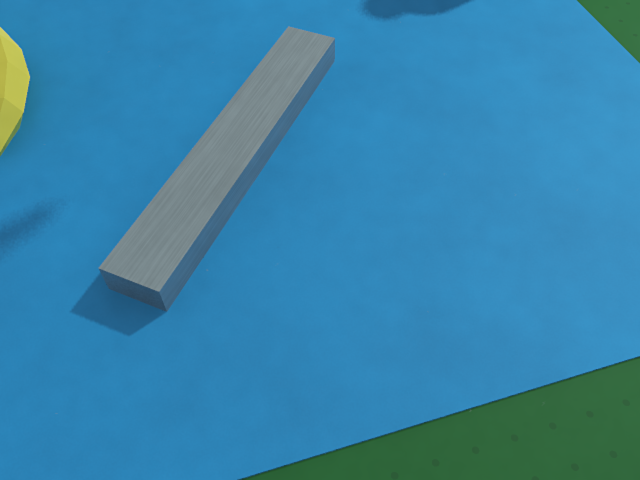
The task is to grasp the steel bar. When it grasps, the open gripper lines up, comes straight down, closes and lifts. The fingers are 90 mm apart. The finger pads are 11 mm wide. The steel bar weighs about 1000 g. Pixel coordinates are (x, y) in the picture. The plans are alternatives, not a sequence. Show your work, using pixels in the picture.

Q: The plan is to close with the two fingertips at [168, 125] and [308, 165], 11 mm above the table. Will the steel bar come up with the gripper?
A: Way in: clear.
The fingers overlap it by 7 mm from their tips.
Width at the pads: 34 mm
Once gripped, the pads press on it head-on.
Weight: about 1000 g
Center of mass: [237, 146], 1 mm horizontally from the middle of where it's gripped
The pads can hold that.
Answer: Yes

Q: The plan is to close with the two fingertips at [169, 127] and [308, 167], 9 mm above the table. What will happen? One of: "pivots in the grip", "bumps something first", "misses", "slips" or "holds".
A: Way in: clear.
The fingers overlap it by 9 mm from their tips.
Width at the pads: 34 mm
Once gripped, the pads press on it head-on.
Weight: about 1000 g
Center of mass: [237, 146], 1 mm horizontally from the middle of where it's gripped
The pads can hold that.
Answer: holds

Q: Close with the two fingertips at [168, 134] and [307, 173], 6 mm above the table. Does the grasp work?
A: Way in: clear.
The fingers overlap it by 13 mm from their tips.
Width at the pads: 34 mm
Once gripped, the pads press on it head-on.
Weight: about 1000 g
Center of mass: [237, 146], 3 mm horizontally from the middle of where it's gripped
The pads can hold that.
Answer: Yes

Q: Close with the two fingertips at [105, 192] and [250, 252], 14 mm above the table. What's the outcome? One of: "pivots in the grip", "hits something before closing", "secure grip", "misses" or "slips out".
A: Way in: clear.
The fingers overlap it by 5 mm from their tips.
Width at the pads: 34 mm
Once gripped, the pads press on it head-on.
Weight: about 1000 g
Center of mass: [237, 146], 66 mm horizontally from the middle of where it's gripped
That's more twist than the pads can resist.
Answer: pivots in the grip

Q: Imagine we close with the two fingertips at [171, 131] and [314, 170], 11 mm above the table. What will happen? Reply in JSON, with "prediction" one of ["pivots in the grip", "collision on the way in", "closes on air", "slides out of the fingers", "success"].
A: Way in: clear.
The fingers overlap it by 7 mm from their tips.
Width at the pads: 33 mm
Once gripped, the pads press on it head-on.
Weight: about 1000 g
Center of mass: [237, 146], 4 mm horizontally from the middle of where it's gripped
The pads can hold that.
Answer: {"prediction": "success"}

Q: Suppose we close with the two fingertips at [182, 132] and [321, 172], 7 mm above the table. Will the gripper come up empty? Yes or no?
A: Way in: clear.
The fingers overlap it by 12 mm from their tips.
Width at the pads: 33 mm
Once gripped, the pads press on it head-on.
Weight: about 1000 g
Center of mass: [237, 146], 1 mm horizontally from the middle of where it's gripped
The pads can hold that.
Answer: No

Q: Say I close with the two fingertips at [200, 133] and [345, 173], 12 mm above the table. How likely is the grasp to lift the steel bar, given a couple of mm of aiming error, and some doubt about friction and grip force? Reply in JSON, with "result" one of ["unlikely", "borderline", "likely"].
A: Way in: clear.
The fingers overlap it by 7 mm from their tips.
Width at the pads: 33 mm
Once gripped, the pads press on it head-on.
Weight: about 1000 g
Center of mass: [237, 146], 0 mm horizontally from the middle of where it's gripped
The pads can hold that.
Answer: {"result": "likely"}
